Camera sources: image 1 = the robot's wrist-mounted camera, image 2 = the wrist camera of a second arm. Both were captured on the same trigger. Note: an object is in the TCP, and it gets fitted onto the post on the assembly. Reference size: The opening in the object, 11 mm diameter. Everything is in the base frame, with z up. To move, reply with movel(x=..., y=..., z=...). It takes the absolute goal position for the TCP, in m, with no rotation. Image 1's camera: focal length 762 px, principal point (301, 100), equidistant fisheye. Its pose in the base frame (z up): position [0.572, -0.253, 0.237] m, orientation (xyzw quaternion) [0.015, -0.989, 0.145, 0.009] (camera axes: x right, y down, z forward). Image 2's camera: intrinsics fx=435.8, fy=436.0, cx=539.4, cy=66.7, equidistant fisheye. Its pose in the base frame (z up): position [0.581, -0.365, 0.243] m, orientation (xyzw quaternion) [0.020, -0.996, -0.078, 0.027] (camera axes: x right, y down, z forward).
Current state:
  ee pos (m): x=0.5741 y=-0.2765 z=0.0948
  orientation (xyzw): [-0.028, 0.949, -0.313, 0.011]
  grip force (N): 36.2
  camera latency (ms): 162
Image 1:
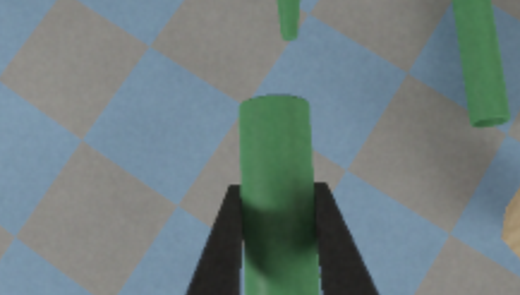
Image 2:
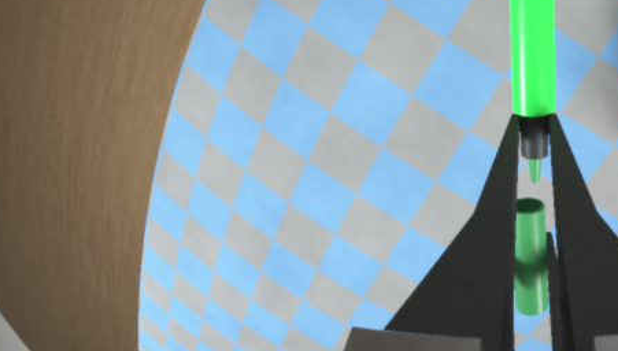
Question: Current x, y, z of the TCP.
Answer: x=0.5741 y=-0.2765 z=0.0948

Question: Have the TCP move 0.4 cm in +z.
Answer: movel(x=0.5741, y=-0.2765, z=0.0988)

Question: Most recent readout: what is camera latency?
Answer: 162 ms
